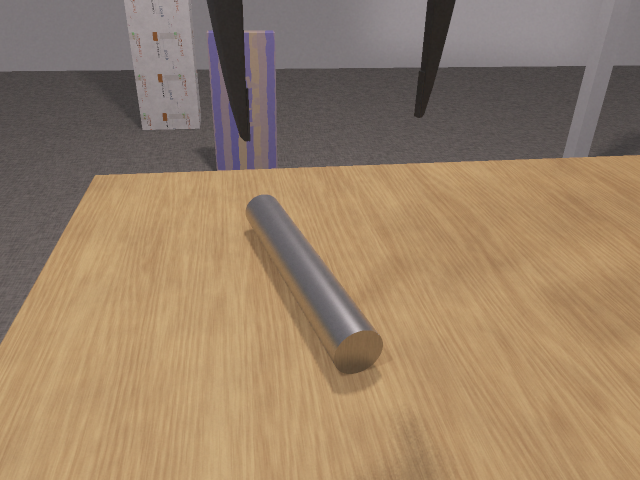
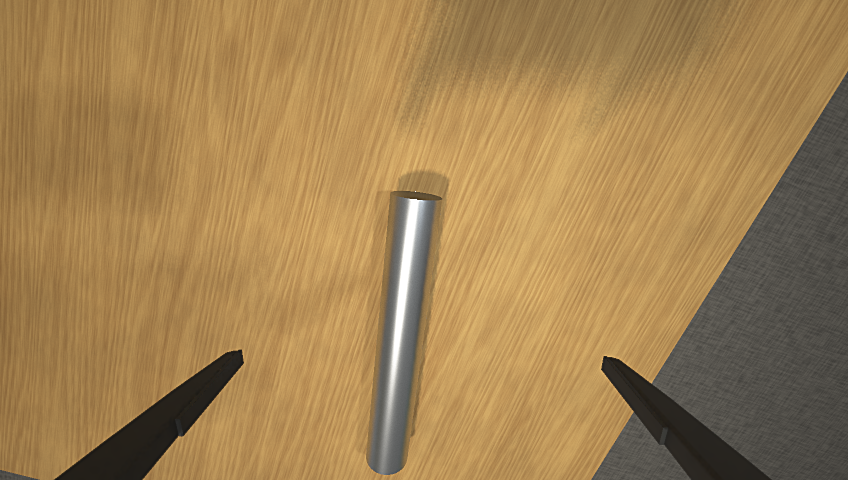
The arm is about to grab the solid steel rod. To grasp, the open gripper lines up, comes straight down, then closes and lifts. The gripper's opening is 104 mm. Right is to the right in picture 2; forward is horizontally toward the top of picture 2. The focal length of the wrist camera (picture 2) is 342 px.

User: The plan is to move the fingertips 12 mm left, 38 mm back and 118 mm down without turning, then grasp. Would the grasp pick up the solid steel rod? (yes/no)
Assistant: no

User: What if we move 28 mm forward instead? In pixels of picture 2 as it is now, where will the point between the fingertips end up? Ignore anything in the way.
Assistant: (422, 268)

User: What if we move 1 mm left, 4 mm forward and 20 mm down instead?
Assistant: (419, 314)

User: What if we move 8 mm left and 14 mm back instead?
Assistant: (397, 398)

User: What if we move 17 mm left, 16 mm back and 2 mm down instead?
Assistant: (368, 400)

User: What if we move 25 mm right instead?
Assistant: (507, 359)

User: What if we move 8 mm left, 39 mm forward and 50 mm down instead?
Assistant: (404, 199)

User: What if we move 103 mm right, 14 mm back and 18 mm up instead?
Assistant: (835, 455)

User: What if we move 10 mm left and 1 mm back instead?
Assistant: (387, 363)
